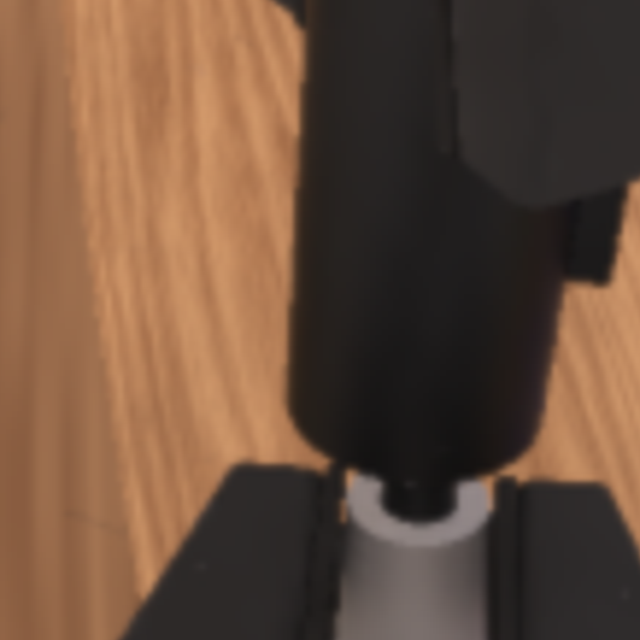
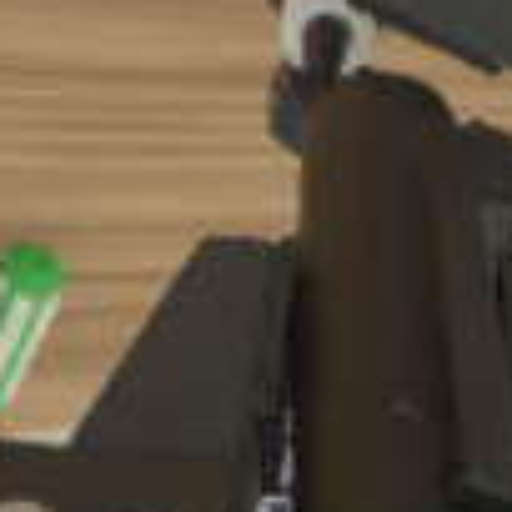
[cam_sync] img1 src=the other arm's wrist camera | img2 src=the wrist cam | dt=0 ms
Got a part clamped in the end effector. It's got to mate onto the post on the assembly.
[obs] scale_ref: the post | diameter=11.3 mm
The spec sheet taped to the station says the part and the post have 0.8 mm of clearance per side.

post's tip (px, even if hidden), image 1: (425, 382)
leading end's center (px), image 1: (414, 404)
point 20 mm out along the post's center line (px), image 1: (442, 105)
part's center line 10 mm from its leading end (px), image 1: (429, 267)
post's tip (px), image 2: (319, 82)
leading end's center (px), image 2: (380, 139)
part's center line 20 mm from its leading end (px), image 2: (388, 260)
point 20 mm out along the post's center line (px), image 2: (300, 196)
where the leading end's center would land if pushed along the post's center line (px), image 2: (382, 120)
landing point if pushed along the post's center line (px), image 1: (411, 450)

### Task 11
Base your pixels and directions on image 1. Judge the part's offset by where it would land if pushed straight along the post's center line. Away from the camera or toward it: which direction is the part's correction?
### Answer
Away from the camera.

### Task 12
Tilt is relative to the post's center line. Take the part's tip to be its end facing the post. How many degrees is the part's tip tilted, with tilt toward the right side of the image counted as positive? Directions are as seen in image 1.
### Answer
-2.5°

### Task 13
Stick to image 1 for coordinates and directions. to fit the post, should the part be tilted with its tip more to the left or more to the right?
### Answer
right

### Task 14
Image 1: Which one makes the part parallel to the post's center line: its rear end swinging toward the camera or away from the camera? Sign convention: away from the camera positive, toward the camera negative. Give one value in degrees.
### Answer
3.2

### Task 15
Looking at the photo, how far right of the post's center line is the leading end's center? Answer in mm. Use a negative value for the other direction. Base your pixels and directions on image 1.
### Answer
-0.7

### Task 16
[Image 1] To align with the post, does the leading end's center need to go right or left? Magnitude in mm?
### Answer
right, 0.7 mm

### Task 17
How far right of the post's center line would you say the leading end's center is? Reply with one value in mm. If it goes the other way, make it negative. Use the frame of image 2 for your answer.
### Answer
6.8

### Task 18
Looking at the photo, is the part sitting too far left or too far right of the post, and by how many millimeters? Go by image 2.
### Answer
Too far right, 6.8 mm
